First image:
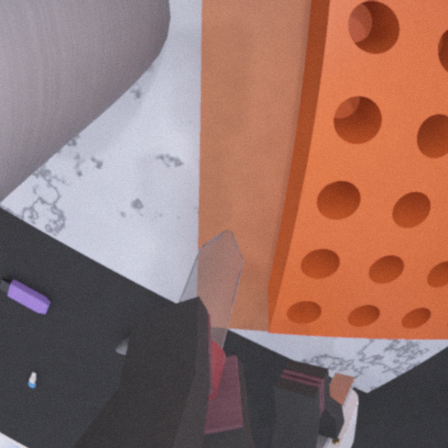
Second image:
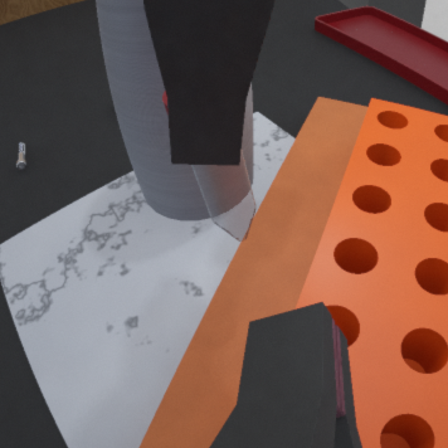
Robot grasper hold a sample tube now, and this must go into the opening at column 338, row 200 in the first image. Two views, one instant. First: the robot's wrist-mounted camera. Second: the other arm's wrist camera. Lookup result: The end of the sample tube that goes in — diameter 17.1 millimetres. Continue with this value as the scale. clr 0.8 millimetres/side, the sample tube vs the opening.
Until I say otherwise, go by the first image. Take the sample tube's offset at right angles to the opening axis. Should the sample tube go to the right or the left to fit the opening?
It should go to the right.

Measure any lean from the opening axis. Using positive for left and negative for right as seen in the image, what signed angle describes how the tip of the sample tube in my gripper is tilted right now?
-7.9°

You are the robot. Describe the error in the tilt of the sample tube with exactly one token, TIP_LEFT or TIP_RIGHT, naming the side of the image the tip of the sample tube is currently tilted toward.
TIP_RIGHT

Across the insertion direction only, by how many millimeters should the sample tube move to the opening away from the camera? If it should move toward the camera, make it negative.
-2 mm
